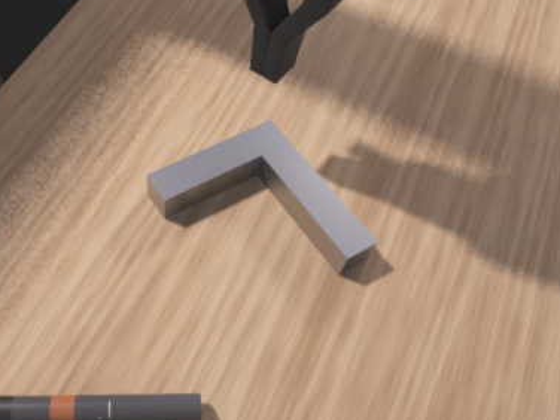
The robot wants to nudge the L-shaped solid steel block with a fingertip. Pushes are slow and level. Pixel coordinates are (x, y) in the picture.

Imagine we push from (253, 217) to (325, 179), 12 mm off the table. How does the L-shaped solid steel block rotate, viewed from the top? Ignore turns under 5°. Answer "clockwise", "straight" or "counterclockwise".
counterclockwise
